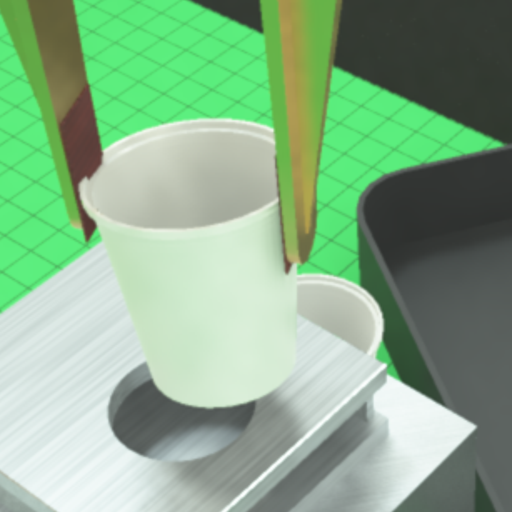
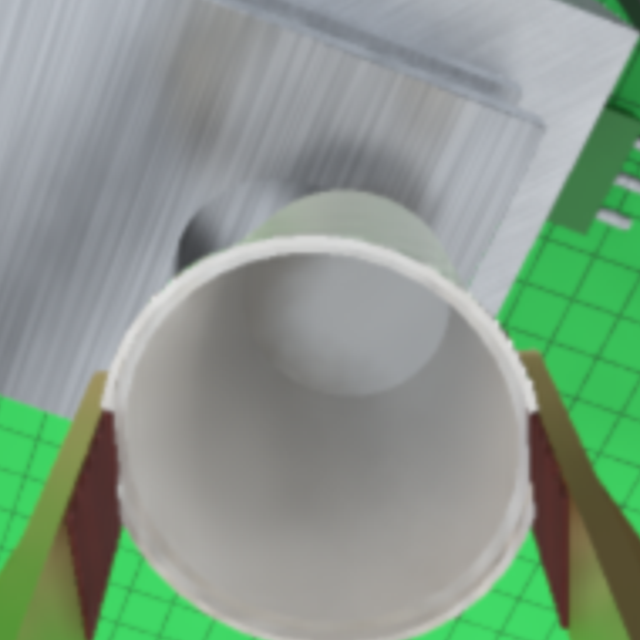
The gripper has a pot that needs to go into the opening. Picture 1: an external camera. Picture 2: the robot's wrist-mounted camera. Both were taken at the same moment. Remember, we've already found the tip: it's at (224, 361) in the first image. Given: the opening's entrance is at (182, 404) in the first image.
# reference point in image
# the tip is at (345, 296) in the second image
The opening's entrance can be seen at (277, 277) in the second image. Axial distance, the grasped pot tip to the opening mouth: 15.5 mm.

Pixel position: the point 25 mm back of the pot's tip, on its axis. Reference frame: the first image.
(210, 280)
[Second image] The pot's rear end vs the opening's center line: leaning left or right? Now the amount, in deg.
5 degrees left
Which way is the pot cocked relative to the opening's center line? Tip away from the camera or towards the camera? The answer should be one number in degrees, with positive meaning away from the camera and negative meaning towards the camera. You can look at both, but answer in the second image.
8
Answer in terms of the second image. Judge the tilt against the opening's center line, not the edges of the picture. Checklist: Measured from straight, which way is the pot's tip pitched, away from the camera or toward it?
The tip is pitched 8° away from the camera.
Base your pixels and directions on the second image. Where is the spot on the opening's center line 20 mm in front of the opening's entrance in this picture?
(273, 330)
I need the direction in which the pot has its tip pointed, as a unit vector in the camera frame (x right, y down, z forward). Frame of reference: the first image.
[0.05, 0.79, 0.61]
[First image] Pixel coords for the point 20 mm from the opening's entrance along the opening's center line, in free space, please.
(171, 351)
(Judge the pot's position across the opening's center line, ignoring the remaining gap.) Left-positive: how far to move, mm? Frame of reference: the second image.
11.9 mm
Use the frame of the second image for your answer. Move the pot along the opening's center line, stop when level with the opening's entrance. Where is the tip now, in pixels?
(343, 257)
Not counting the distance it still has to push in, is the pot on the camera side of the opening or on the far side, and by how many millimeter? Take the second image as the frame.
On the camera side, 4.3 mm.
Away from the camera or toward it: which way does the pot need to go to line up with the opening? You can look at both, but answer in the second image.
away
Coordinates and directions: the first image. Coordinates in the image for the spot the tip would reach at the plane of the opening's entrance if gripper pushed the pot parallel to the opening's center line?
(230, 402)
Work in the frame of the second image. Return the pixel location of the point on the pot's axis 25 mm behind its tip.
(334, 352)
